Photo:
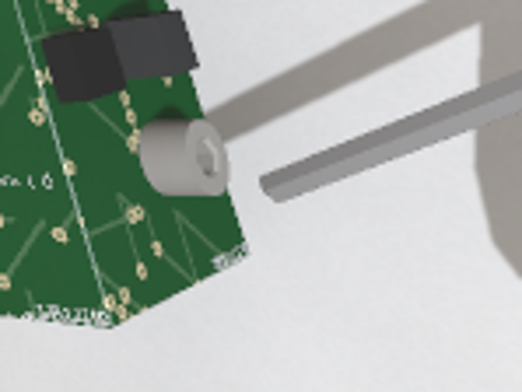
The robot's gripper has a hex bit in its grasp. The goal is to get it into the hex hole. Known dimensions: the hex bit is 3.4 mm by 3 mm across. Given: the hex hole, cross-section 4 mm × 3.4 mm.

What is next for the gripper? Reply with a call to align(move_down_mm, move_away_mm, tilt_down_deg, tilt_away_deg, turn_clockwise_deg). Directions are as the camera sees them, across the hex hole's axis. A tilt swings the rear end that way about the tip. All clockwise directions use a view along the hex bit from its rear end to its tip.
align(-3.4, -1.1, 21, 7, -3)
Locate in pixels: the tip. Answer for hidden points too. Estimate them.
(270, 189)
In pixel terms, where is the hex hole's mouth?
(207, 157)
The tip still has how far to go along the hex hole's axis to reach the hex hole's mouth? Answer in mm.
5.0 mm
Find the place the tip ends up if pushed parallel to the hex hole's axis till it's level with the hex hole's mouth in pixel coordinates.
(220, 189)
